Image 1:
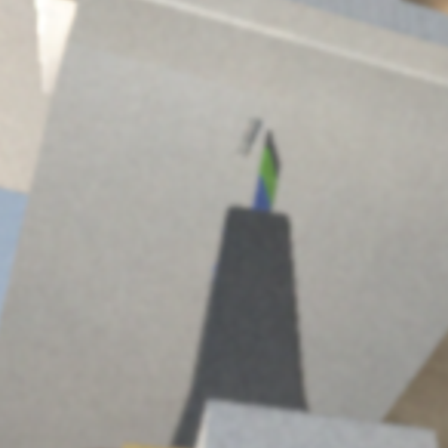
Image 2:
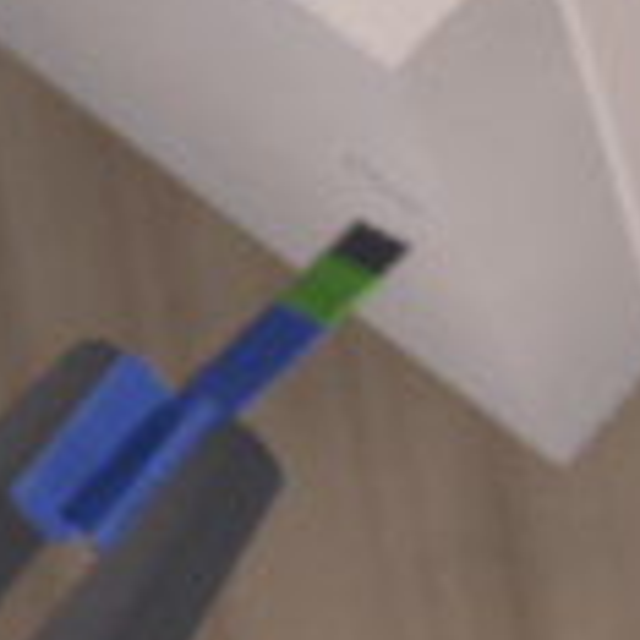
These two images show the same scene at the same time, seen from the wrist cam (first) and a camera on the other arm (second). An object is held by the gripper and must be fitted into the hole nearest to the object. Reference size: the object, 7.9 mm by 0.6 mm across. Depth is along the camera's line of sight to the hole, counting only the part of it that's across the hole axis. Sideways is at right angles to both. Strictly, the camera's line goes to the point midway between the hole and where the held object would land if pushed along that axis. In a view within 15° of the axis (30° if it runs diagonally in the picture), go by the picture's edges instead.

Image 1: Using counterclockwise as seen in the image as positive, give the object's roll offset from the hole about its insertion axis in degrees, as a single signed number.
30
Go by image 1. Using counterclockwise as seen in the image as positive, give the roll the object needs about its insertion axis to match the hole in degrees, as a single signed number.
-30
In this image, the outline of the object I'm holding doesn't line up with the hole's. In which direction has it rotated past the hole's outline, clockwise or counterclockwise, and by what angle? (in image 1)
Counterclockwise, 30°.
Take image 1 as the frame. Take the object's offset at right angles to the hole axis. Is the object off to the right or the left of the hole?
It's off to the right.
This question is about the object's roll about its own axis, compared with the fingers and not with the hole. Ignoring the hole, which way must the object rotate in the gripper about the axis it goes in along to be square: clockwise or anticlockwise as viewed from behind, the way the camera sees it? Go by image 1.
clockwise
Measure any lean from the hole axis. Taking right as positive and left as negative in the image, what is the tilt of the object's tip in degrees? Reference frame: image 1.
5°
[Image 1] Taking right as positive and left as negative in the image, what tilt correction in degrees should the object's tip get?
-5°
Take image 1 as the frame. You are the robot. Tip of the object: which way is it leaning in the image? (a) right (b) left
a
